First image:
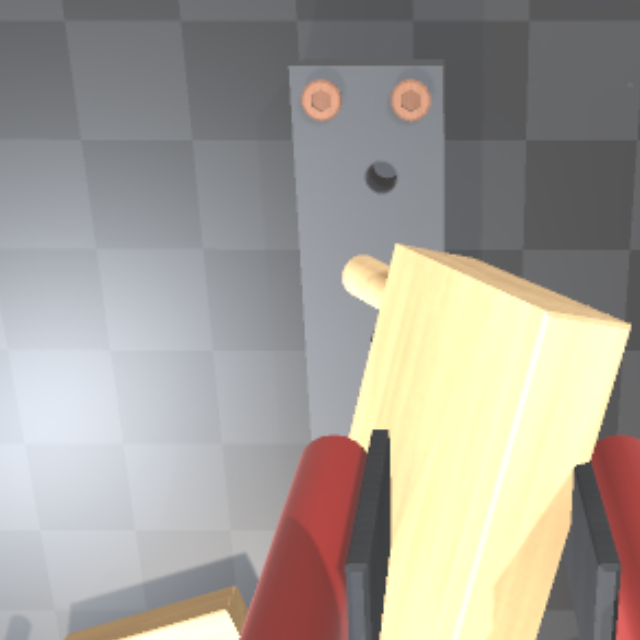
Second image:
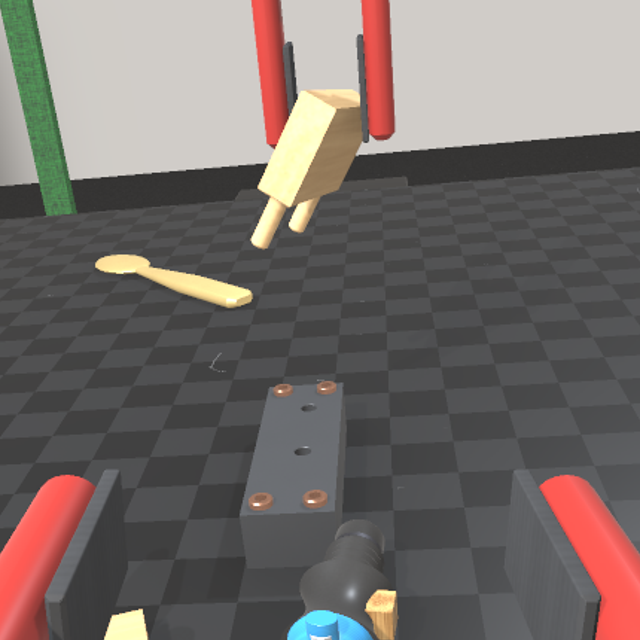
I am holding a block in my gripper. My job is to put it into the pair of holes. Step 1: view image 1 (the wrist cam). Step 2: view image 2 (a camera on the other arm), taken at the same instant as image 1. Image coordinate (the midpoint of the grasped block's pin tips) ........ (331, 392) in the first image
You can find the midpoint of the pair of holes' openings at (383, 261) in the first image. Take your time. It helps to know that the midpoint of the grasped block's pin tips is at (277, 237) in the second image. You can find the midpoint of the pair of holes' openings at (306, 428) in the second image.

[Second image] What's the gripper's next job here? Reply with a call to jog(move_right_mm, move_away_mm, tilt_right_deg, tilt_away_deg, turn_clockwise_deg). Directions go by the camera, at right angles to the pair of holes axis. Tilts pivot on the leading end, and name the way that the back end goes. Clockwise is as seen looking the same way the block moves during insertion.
jog(2.4, 0.5, -31, 5, -17)
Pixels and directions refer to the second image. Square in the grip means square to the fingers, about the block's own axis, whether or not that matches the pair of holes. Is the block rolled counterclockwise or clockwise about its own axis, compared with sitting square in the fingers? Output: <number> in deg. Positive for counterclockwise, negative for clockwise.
-17
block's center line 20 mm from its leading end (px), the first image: (408, 453)
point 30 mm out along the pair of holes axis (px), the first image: (370, 309)
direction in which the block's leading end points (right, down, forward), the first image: [-0.52, -0.34, 0.79]
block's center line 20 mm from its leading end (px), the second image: (307, 174)
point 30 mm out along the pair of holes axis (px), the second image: (296, 341)
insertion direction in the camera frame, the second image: [0.10, 0.88, 0.47]
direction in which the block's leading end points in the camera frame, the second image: [-0.43, 0.77, 0.47]
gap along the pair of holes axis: 63 mm
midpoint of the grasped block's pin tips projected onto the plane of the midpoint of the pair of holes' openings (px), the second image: (298, 429)
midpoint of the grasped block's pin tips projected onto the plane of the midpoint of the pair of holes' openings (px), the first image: (371, 266)
